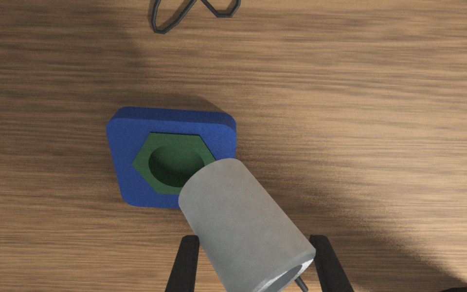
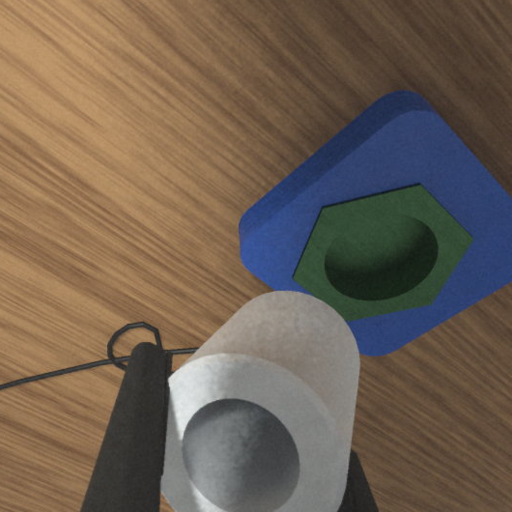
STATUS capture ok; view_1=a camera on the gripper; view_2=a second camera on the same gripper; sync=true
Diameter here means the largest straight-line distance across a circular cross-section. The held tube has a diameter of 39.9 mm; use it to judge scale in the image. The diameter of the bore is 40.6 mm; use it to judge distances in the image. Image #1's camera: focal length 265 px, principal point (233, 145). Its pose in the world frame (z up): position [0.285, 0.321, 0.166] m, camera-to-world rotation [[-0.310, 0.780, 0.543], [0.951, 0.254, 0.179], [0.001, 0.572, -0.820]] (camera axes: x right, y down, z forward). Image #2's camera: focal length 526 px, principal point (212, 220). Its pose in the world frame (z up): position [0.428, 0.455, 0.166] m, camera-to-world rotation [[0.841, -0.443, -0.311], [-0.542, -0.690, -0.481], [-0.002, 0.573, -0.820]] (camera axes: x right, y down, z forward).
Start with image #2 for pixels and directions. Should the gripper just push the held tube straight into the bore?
No. Swing the held tube's tail end 8.0° to the right and 33.1° further from the camera, pivoting on its leading end. Move the held tube 36.4 mm to the right and 13.0 mm further from the camera. Then slide it straight in.
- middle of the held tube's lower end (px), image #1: (213, 187)
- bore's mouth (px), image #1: (176, 167)
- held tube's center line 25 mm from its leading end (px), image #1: (239, 224)
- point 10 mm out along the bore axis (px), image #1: (174, 176)
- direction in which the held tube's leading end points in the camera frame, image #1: [-0.53, -0.61, 0.58]
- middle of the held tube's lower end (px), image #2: (288, 358)
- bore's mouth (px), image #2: (380, 259)
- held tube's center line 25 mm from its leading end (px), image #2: (271, 392)
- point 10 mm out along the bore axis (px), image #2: (388, 278)
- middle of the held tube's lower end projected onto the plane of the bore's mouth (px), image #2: (273, 258)
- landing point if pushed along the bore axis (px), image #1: (217, 139)
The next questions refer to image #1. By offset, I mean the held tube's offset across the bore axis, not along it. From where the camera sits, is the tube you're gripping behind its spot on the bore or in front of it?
In front
